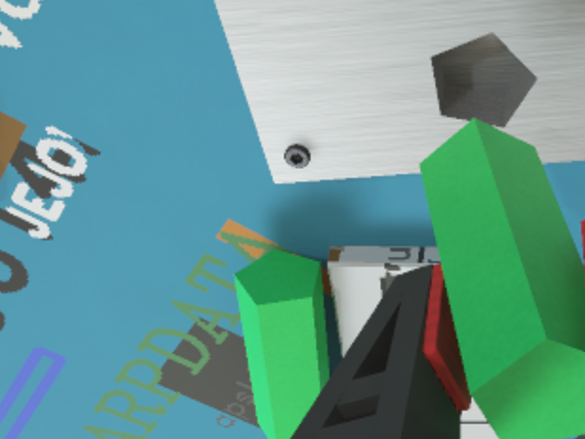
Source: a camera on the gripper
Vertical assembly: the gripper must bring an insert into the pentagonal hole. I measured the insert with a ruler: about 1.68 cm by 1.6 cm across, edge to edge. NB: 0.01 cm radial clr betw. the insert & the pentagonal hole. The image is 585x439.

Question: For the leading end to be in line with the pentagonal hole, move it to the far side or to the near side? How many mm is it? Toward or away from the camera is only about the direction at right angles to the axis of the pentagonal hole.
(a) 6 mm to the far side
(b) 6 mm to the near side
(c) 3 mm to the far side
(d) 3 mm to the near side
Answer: d
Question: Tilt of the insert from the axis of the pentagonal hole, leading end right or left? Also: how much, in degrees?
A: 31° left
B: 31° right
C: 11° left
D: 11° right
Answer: C
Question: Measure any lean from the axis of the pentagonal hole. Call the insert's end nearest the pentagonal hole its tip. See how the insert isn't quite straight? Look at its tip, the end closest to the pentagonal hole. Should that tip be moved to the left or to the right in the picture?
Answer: Right
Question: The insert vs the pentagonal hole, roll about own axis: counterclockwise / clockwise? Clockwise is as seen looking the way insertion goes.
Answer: Counterclockwise
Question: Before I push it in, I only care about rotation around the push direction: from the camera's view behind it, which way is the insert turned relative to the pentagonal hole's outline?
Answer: Counterclockwise
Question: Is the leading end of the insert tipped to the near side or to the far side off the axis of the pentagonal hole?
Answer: Far side
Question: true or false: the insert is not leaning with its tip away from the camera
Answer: false
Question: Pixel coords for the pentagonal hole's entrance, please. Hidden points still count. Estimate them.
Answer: (481, 83)
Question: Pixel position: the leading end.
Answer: (478, 171)
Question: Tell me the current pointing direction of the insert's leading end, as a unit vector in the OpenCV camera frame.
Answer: [-0.21, -0.63, 0.75]
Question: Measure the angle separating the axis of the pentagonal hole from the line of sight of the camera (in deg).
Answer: 30
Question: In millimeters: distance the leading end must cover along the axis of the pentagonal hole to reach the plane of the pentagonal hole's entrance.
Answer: 20 mm
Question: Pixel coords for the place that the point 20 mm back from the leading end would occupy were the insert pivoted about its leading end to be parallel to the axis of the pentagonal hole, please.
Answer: (473, 261)
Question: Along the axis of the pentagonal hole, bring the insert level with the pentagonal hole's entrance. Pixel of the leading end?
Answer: (482, 99)
